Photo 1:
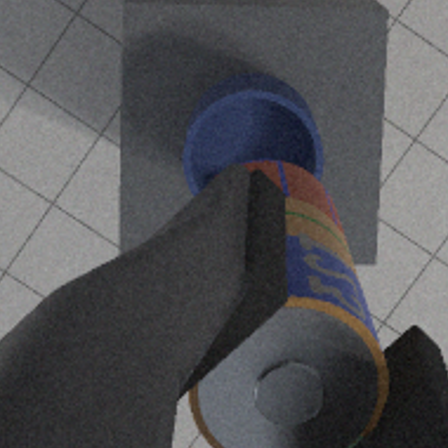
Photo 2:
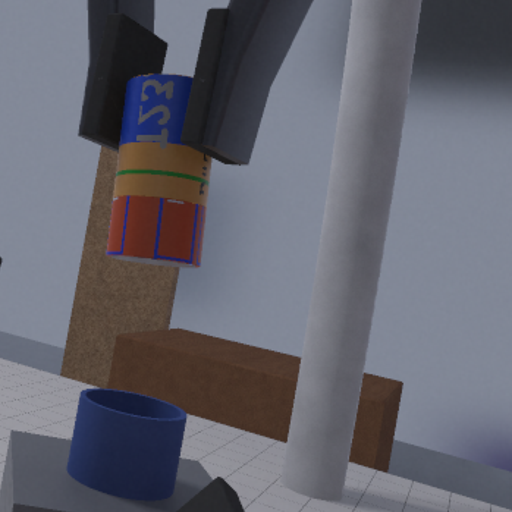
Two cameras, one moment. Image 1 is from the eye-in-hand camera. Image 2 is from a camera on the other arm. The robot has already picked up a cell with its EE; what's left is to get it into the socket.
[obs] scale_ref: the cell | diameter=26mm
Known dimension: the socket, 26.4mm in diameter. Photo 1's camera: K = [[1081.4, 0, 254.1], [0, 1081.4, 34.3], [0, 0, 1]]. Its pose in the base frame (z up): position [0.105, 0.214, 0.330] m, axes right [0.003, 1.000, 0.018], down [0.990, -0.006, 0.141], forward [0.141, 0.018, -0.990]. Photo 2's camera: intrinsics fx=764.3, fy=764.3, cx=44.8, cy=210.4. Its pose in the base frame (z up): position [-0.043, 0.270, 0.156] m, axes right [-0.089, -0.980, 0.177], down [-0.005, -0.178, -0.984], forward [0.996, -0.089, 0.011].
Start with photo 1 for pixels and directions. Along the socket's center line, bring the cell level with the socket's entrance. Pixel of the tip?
(258, 169)
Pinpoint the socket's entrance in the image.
(253, 160)
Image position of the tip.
(263, 229)
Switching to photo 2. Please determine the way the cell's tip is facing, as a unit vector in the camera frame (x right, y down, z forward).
[-0.13, 0.99, -0.11]
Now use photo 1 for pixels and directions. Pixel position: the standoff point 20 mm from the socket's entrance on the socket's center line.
(255, 186)
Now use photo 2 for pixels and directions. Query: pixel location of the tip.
(152, 262)
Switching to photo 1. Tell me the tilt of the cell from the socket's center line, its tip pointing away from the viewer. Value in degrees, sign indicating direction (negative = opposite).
-6
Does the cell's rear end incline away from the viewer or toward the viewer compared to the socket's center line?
Away
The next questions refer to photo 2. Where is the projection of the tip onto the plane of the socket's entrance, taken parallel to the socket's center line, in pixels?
(127, 401)
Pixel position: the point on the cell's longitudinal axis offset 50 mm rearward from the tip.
(172, 87)
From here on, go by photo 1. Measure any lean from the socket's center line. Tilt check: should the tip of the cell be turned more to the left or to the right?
right
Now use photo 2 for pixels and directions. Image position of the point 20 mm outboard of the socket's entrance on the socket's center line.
(146, 331)
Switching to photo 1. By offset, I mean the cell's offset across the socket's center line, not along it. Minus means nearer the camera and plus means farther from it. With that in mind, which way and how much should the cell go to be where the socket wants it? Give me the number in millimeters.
-2 mm
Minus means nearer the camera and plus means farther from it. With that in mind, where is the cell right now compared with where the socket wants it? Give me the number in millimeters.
+2 mm
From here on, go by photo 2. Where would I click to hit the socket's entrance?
(133, 403)
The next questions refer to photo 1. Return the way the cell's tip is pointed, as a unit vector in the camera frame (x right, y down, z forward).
[-0.06, -0.24, 0.97]
